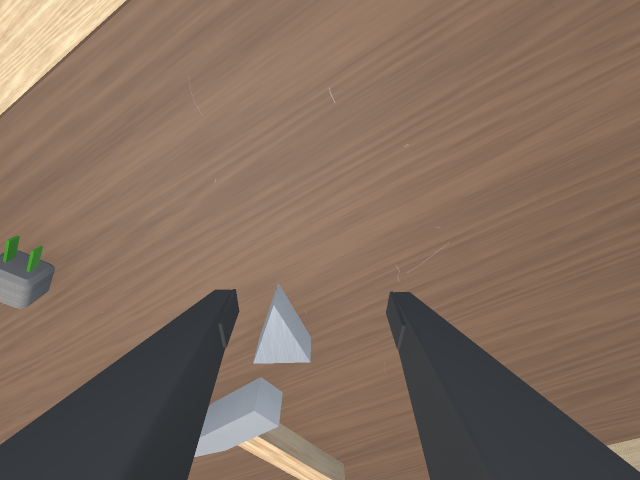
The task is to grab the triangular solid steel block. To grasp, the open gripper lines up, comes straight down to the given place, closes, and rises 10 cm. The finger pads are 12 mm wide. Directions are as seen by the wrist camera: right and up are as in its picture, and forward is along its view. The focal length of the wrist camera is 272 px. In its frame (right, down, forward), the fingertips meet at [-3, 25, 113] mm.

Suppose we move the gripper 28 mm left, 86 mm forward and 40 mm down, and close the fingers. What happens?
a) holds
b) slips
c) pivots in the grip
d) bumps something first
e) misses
a
